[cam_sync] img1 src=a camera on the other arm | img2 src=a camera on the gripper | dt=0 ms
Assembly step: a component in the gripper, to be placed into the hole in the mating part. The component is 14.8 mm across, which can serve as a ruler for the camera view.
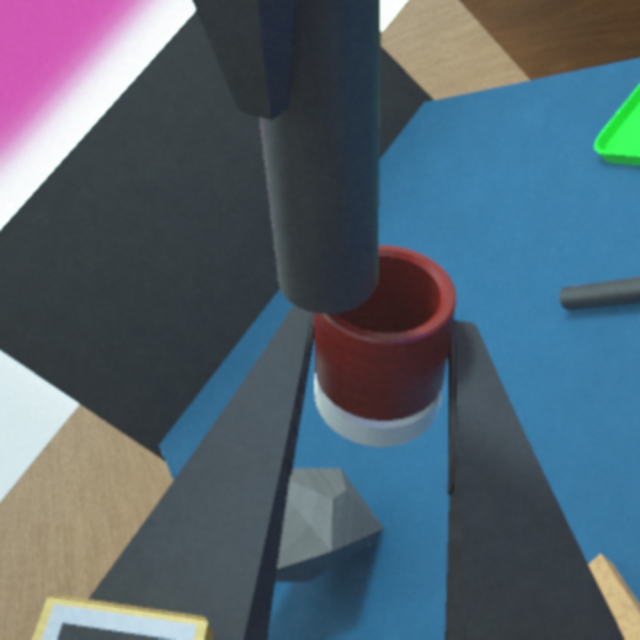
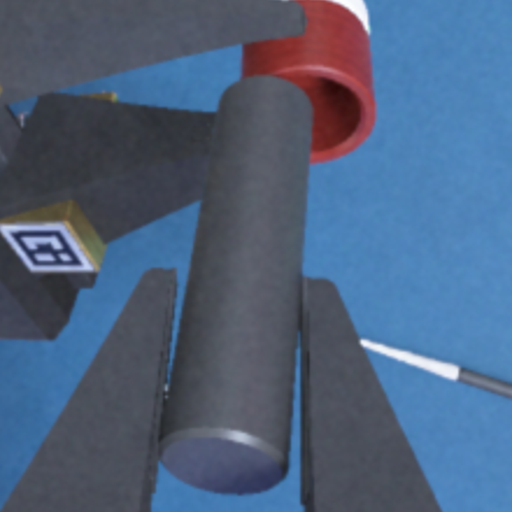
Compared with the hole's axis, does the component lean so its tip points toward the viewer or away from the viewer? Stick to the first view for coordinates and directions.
Away

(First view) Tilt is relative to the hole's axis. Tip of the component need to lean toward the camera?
Yes

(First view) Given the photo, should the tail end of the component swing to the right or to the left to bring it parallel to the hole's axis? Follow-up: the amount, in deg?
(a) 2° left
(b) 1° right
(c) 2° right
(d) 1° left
c

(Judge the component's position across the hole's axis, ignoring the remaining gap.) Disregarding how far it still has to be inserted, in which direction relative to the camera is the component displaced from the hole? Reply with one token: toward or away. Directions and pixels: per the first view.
toward

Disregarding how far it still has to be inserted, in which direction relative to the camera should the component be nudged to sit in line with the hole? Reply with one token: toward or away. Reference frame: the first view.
away
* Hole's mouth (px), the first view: [384, 288]
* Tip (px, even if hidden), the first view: [328, 280]
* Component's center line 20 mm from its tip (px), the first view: [322, 172]
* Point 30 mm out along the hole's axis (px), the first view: [396, 120]
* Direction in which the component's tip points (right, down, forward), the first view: [0.05, 0.77, 0.64]
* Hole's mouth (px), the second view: [306, 119]
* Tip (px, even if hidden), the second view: [265, 108]
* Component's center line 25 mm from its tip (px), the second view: [250, 231]
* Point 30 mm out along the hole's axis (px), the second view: [308, 267]
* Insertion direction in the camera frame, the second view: [0.10, -0.71, 0.70]
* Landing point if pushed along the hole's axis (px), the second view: [266, 87]
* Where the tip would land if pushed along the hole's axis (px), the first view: [328, 303]

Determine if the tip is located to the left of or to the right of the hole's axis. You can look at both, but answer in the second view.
Left

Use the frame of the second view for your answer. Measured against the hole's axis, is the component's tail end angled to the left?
Yes

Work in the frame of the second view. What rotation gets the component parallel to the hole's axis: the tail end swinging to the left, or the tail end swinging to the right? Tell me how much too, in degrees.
Right, 4°
